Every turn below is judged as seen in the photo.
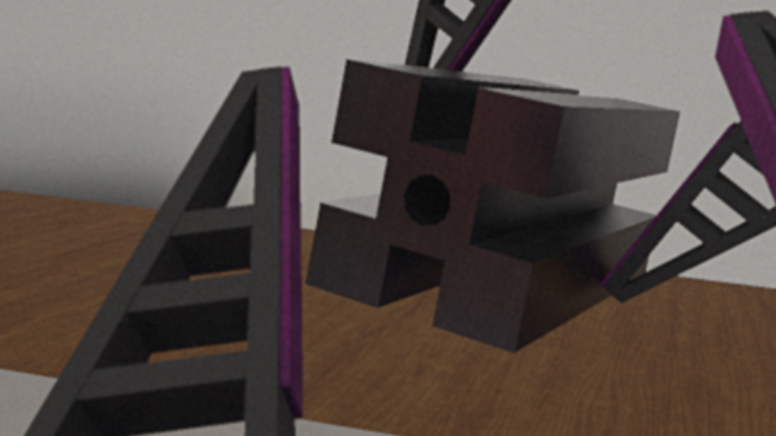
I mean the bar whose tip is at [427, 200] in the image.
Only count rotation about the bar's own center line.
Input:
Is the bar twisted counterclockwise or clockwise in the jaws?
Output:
Counterclockwise
